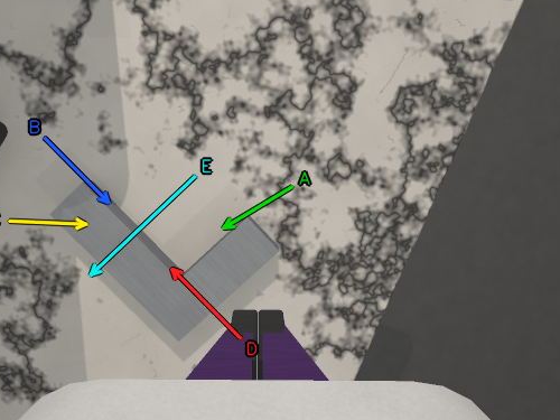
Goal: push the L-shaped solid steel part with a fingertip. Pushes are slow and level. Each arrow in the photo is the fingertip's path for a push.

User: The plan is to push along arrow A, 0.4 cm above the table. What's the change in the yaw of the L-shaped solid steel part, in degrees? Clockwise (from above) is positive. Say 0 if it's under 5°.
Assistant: 0
